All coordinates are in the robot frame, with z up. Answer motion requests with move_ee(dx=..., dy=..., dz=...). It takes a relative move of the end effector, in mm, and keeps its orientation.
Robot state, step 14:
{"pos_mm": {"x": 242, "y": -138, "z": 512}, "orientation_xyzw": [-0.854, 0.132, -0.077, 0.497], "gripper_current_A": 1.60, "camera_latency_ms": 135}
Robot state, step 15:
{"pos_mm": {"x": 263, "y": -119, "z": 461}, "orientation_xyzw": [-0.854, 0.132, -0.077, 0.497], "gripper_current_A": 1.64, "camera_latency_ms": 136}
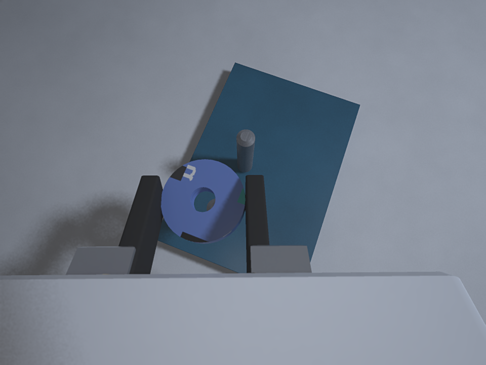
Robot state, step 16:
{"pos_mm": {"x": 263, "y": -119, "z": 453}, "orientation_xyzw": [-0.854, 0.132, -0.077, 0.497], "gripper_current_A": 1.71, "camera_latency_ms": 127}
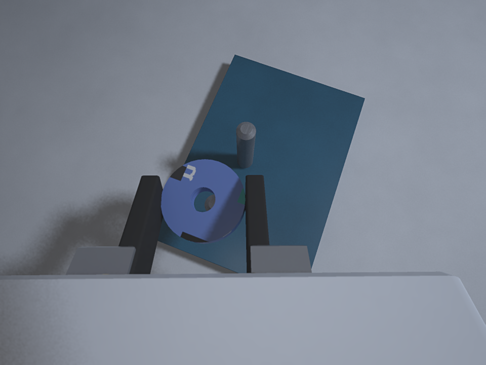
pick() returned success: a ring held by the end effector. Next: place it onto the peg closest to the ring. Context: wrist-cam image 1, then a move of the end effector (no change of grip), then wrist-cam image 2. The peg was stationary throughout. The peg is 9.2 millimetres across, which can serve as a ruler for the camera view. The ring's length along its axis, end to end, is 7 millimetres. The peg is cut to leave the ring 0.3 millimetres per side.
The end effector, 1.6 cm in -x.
move_ee(dx=-16, dy=0, dz=0)
